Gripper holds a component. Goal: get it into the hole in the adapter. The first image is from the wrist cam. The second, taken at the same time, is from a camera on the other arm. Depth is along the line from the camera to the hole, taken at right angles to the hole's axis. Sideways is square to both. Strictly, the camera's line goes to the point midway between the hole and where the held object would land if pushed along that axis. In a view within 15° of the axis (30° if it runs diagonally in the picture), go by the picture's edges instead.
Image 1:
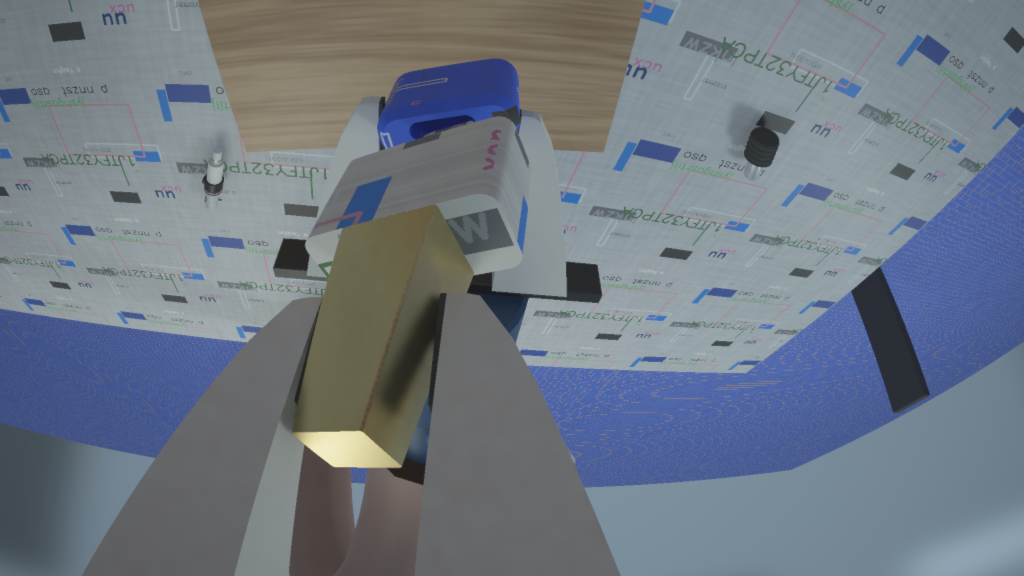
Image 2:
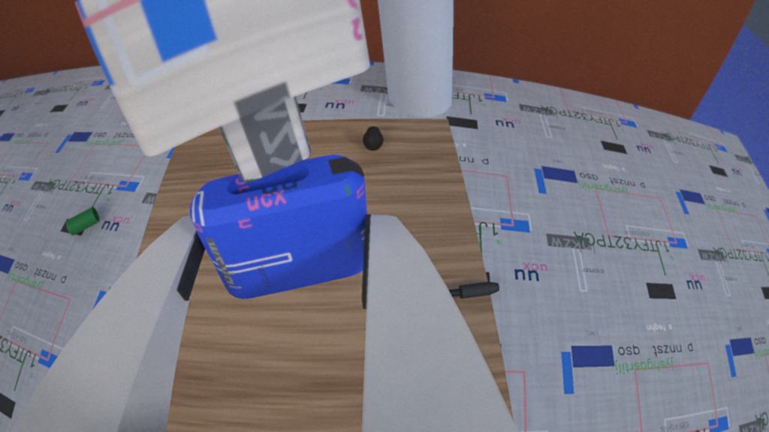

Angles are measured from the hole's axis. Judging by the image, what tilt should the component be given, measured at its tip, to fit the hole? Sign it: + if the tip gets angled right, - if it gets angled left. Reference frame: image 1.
-5°
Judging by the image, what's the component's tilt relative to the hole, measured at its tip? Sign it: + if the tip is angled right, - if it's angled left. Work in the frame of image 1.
5°
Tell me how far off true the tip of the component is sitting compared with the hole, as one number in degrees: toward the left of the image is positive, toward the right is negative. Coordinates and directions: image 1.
-5°
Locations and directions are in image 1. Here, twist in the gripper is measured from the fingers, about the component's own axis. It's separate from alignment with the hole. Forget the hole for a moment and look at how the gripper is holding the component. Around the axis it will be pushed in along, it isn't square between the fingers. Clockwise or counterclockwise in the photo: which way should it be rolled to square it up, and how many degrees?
clockwise, 18 degrees
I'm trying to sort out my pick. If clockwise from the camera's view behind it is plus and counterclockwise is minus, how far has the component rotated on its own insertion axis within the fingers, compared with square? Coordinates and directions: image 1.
-18°
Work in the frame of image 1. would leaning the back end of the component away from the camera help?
no
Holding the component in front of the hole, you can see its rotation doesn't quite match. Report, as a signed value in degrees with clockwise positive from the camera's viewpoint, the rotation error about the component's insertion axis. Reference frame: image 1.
-11 degrees
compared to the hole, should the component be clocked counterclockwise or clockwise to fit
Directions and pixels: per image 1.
clockwise
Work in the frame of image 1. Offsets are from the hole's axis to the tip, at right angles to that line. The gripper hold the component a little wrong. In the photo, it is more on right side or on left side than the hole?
Right side
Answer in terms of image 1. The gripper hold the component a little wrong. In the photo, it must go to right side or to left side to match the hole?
Left side
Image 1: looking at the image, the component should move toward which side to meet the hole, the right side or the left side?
the left side
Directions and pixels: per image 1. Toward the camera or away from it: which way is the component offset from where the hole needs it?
Toward
